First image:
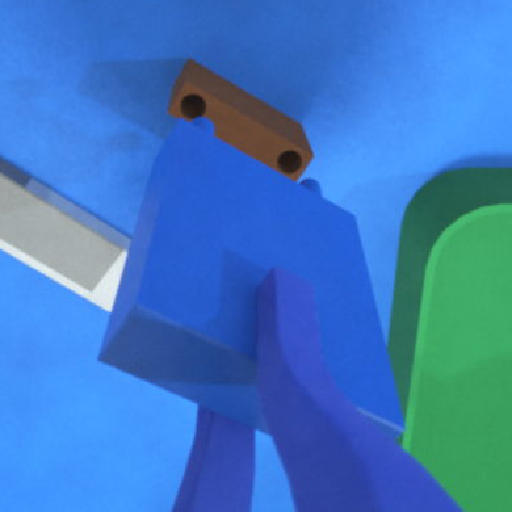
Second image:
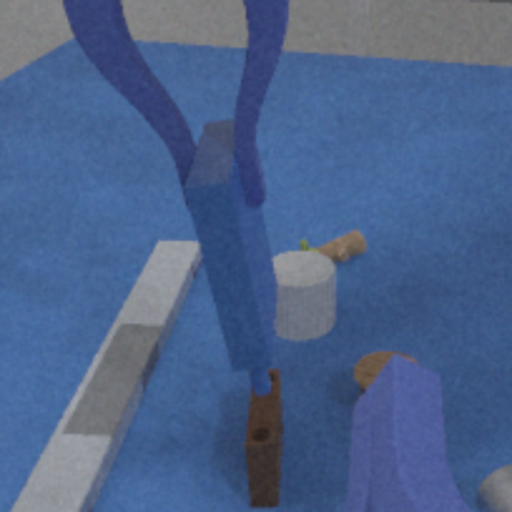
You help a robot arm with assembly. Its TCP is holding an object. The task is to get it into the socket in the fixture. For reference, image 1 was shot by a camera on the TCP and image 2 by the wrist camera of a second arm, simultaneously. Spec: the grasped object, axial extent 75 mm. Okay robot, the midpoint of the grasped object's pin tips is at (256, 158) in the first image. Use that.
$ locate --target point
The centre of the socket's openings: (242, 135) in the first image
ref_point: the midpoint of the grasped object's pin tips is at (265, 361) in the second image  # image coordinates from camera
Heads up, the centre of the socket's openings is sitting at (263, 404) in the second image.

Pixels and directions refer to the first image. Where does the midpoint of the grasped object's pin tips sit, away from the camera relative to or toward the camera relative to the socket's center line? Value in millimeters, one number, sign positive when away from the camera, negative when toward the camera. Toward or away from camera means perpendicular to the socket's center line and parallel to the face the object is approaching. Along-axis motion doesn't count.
0
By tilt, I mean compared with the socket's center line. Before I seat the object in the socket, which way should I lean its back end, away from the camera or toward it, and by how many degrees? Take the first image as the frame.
Toward the camera, by 6 degrees.
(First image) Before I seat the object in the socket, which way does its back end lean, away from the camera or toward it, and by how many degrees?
Away from the camera, by 6 degrees.
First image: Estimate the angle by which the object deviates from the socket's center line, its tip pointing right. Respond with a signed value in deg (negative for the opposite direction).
4
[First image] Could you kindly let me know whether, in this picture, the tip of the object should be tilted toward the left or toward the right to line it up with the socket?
The tip should be tilted toward the left.
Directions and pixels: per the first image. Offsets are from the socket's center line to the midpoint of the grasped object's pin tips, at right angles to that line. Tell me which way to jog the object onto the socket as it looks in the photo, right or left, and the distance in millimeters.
Left, 2 millimeters
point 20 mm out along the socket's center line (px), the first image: (246, 161)
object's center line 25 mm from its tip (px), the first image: (256, 213)
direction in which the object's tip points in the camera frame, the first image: [0.00, -0.51, 0.86]
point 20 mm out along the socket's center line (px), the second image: (260, 357)
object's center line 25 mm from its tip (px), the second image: (250, 298)
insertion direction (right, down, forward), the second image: [-0.03, 0.85, 0.52]
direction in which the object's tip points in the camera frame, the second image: [0.10, 0.84, 0.53]
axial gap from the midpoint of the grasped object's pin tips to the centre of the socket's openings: 20 mm
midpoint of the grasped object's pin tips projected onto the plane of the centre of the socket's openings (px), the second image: (268, 408)
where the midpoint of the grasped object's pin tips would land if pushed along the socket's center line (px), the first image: (251, 132)
